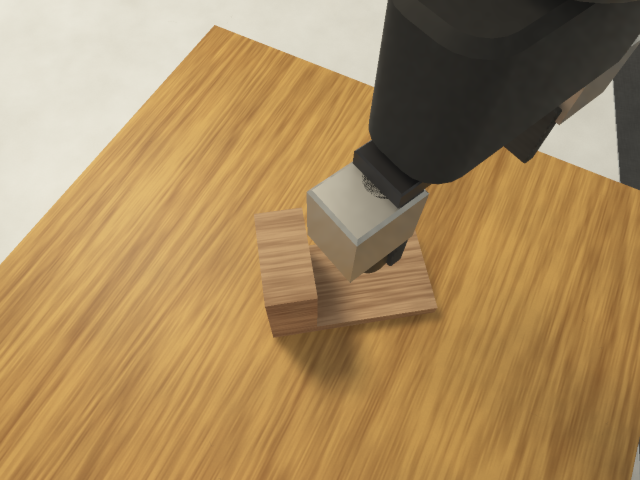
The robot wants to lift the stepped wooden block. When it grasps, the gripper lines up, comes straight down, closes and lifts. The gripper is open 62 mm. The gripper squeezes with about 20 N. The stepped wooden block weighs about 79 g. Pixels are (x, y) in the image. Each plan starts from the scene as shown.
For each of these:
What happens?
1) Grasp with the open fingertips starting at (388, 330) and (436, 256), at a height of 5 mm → It slips out as the fingers close.
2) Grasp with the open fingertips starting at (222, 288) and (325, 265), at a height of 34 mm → It's held firmly, and lifts cleanly.
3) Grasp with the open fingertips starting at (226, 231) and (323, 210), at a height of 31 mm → A finger catches its edge, and pushes it aside.
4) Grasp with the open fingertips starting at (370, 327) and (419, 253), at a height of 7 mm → A finger hits the stepped wooden block on the way in.
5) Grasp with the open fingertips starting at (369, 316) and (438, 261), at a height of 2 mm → A finger hits the stepped wooden block on the way in.
